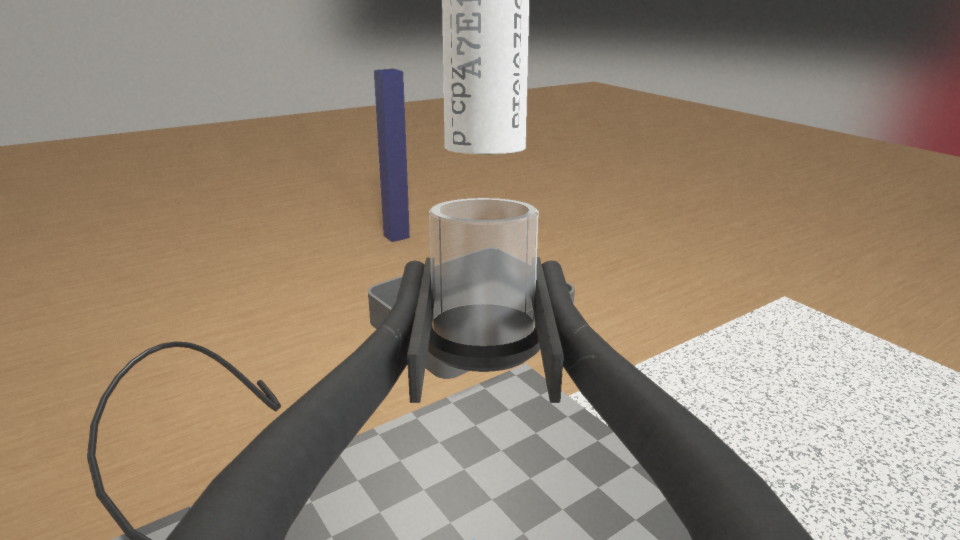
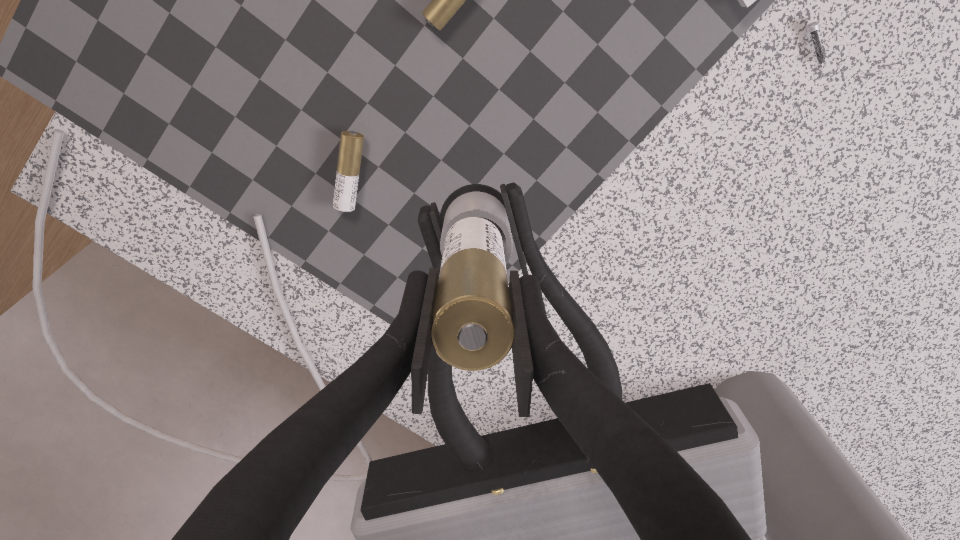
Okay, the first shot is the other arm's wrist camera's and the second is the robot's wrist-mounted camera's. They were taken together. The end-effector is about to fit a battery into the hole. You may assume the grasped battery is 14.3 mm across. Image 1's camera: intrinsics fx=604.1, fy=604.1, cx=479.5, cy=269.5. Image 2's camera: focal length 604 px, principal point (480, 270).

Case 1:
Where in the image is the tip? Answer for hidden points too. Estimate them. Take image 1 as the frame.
(485, 149)
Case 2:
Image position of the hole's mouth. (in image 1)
(483, 209)
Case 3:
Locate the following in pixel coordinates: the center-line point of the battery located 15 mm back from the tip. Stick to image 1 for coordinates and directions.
(485, 60)
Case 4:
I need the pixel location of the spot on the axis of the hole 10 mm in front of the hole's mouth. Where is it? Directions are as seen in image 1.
(483, 151)
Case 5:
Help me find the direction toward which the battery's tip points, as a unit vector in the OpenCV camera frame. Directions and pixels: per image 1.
[0.00, 0.95, 0.32]
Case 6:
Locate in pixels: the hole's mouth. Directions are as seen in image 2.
(476, 246)
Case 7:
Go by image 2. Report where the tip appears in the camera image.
(473, 244)
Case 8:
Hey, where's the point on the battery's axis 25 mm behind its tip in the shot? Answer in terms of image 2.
(473, 281)
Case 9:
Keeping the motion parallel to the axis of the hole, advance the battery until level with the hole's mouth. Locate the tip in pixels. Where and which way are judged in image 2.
(473, 233)
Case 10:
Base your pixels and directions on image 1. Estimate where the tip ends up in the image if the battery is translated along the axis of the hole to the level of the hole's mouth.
(484, 204)
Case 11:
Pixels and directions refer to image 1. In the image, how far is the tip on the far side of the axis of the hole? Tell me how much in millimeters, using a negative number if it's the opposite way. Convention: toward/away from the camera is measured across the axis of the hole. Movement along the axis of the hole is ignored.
3.7
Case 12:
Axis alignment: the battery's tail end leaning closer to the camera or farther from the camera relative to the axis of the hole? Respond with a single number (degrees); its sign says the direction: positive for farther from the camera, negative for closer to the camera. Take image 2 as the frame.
-0.1
